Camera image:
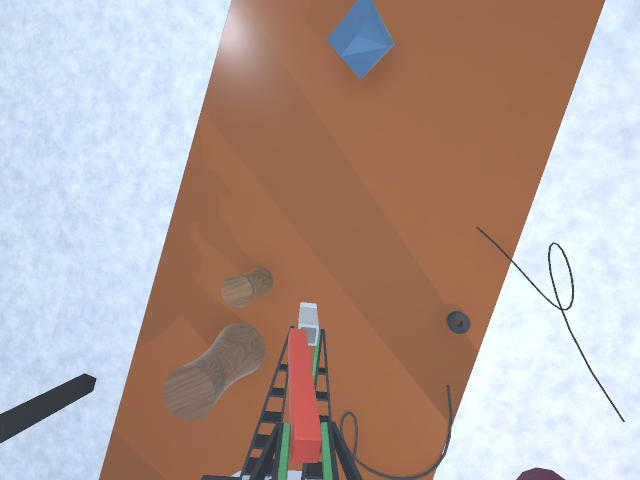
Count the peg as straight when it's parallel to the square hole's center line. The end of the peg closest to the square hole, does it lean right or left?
It leans left.
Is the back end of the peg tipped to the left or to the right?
right
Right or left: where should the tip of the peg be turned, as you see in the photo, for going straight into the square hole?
right
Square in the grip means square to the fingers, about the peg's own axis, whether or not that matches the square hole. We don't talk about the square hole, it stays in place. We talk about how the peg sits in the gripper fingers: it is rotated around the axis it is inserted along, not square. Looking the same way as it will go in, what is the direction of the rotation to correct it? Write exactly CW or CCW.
CCW
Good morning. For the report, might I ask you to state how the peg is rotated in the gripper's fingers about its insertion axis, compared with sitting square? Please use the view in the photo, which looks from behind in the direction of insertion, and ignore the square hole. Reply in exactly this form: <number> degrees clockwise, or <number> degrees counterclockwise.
9 degrees clockwise
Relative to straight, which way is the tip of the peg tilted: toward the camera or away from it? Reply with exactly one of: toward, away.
toward
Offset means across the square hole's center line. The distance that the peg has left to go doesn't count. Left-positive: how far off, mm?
7 mm
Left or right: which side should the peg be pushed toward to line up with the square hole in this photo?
right
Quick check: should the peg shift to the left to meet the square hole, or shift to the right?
It should shift to the right.
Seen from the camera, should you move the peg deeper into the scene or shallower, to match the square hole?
Deeper
